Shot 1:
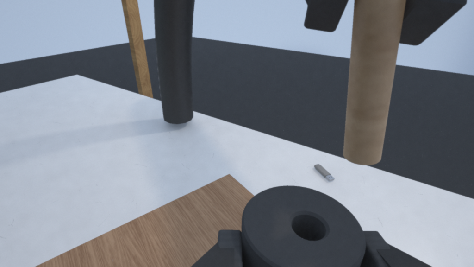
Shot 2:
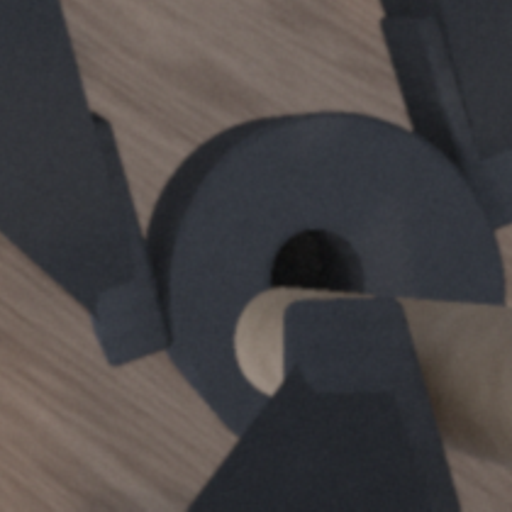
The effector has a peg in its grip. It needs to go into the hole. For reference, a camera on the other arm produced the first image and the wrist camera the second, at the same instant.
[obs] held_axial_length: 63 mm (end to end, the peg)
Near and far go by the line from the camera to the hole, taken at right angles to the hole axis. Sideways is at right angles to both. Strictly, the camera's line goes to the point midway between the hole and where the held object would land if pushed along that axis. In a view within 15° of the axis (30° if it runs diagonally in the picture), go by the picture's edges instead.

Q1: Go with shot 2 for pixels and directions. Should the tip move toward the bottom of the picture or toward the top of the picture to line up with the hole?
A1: Up
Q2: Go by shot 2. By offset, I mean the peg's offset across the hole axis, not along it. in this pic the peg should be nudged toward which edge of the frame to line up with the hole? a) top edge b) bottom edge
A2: a
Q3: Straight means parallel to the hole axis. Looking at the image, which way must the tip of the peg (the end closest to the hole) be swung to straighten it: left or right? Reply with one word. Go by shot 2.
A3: right
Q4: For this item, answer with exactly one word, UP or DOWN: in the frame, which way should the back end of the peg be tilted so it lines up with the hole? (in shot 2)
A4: DOWN
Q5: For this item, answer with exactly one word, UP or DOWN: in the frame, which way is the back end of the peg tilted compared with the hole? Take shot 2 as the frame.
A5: UP
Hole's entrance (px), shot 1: (308, 224)
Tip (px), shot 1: (361, 155)
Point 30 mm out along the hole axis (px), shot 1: (323, 149)
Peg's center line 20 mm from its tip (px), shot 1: (369, 90)
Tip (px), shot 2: (283, 342)
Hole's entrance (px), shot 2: (319, 280)
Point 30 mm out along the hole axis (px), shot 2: (395, 311)
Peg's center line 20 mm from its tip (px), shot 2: (367, 358)
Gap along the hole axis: 28 mm
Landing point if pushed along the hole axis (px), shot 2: (230, 307)
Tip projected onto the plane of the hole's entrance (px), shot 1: (341, 226)
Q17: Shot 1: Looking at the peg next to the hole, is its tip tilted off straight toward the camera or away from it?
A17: Its tip is tilted off away from the camera.
